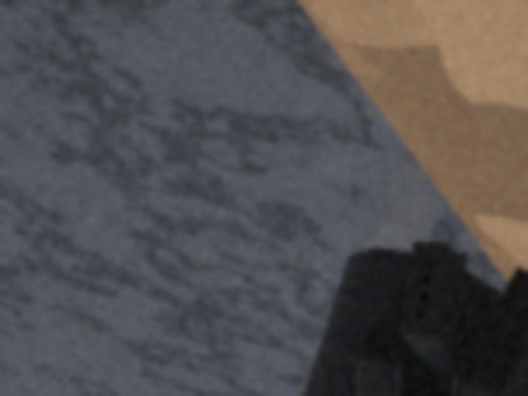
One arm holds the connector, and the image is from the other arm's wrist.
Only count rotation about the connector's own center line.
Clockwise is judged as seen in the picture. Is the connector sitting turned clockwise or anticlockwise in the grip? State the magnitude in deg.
8° anticlockwise
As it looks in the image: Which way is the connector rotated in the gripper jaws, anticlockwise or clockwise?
Anticlockwise
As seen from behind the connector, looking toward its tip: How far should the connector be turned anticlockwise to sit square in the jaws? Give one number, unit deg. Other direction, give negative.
+8
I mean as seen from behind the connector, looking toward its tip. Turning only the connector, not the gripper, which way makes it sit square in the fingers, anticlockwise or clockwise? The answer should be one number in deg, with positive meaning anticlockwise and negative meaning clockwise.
+8
